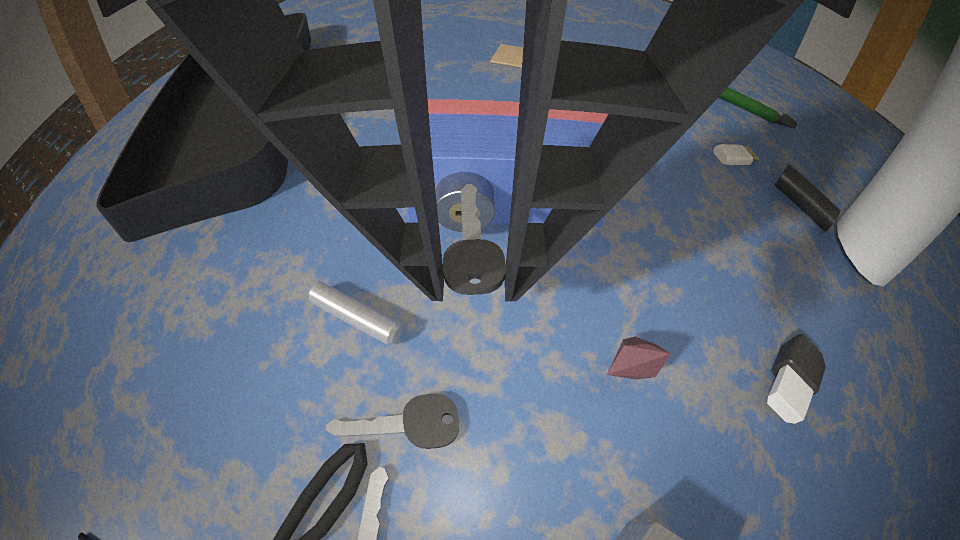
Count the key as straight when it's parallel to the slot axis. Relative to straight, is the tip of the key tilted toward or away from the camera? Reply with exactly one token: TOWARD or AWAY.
AWAY

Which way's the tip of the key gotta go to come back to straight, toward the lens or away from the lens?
Toward

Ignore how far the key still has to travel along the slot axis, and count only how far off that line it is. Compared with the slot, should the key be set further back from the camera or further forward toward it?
Further back

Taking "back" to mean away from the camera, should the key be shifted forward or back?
back

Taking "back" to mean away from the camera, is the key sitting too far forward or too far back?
too far forward

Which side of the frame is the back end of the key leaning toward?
Right

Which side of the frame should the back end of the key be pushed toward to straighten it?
Left

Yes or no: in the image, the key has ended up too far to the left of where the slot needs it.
No

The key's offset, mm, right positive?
2 mm

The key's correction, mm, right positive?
-2 mm
